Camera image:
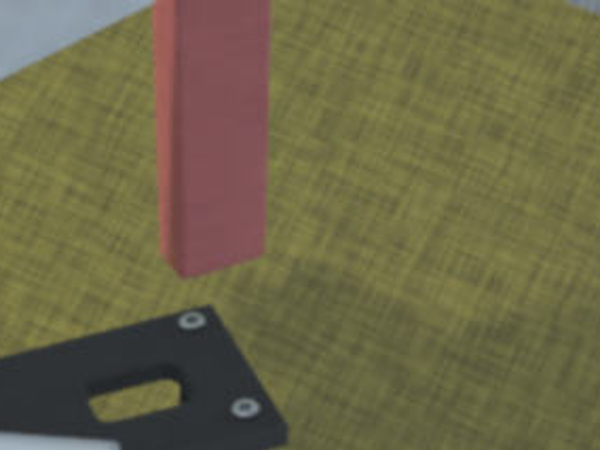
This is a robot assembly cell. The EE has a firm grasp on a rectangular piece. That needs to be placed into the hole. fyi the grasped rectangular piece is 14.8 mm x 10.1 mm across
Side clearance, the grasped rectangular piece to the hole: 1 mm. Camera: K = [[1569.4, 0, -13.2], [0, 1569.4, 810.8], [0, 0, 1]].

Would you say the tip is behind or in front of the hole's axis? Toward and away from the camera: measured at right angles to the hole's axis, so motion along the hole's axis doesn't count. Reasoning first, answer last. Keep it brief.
Tip at (212, 253), hole at (137, 388)
Gap along the axis ≈ 22.0 mm
Pushed straight in, it lands at (213, 370)
Its miss has a component of 13.2 px away from the viewer
Scale that way ≈ 3.58 px/mm
Offset = 13.2 / 3.58 = 3.7 mm
=> Behind
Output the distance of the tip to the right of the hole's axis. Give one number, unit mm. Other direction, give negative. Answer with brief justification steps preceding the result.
Tip at (212, 253), hole at (137, 388)
Gap along the axis ≈ 22.0 mm
Pushed straight in, it lands at (213, 370)
Its miss has a component of 76.5 px to the right
Scale that way ≈ 5.94 px/mm
Offset = 76.5 / 5.94 = 12.9 mm
=> +12.9
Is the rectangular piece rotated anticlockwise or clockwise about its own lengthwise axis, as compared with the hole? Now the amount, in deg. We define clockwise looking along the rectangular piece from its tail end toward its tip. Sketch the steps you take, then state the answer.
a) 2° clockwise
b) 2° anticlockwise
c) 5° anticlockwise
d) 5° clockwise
Across its tip, its midline runs from (171, 266) to (252, 241)
Matched to the hole, that would run from (170, 264) to (254, 243)
So it's rolled about 5° anticlockwise
=> c
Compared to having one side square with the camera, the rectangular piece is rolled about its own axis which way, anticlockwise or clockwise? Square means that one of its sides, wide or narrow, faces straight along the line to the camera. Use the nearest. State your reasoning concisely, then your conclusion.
Across its tip, its midline runs from (171, 266) to (252, 241)
Square to the camera, that would run from (168, 256) to (256, 251)
So it's rolled about 24° anticlockwise
=> Anticlockwise
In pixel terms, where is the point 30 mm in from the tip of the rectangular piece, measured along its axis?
(211, 67)
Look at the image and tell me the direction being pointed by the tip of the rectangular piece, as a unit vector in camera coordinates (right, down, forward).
[0.11, 0.62, 0.78]
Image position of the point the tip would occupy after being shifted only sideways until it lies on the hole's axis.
(131, 273)
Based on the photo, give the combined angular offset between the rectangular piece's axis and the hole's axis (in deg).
1°
